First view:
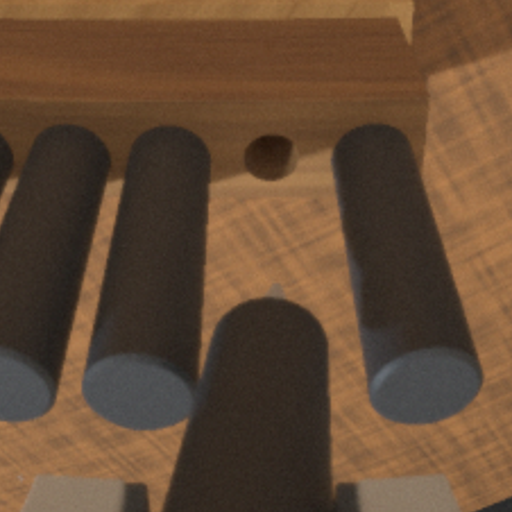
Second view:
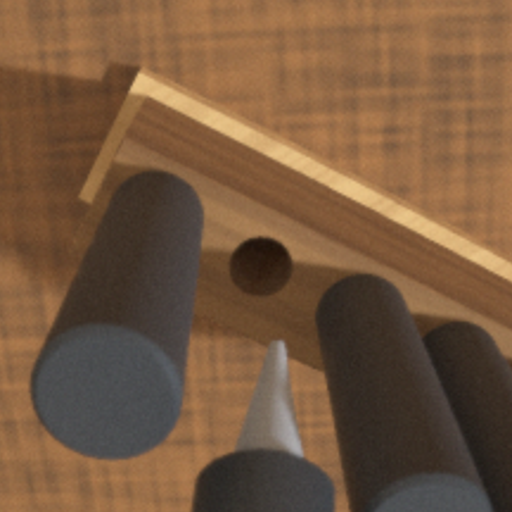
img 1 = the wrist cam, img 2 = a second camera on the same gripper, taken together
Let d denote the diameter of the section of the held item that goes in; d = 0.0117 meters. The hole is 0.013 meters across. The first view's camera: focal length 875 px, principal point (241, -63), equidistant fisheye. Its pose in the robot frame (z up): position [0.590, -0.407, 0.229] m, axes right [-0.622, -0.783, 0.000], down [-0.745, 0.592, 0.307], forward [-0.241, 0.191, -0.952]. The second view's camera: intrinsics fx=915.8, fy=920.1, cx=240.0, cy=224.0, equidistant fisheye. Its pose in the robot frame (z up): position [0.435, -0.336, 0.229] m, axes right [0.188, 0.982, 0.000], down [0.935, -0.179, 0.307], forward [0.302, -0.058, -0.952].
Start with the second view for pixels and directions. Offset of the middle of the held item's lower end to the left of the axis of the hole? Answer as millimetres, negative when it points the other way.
-1.9

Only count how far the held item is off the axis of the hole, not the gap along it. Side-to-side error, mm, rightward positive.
1.9 mm

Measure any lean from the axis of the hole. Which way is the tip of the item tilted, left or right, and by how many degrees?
Right, 6 degrees

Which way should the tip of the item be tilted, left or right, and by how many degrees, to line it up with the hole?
Left, 6 degrees

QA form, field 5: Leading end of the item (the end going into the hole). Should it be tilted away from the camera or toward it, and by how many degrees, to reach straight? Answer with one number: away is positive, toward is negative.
19°

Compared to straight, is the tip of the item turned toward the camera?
Yes

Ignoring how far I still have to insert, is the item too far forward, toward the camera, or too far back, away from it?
It's too far forward.
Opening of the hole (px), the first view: (271, 158)
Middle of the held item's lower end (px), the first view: (276, 288)
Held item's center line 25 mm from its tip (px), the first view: (270, 341)
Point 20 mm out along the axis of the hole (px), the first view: (273, 207)
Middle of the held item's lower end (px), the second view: (277, 345)
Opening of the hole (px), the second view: (260, 266)
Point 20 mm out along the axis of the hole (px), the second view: (263, 305)
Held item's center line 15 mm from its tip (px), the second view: (271, 418)
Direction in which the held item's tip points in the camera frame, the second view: [0.09, -0.61, 0.79]
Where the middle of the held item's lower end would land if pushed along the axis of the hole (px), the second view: (269, 253)
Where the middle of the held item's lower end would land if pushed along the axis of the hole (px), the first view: (270, 169)
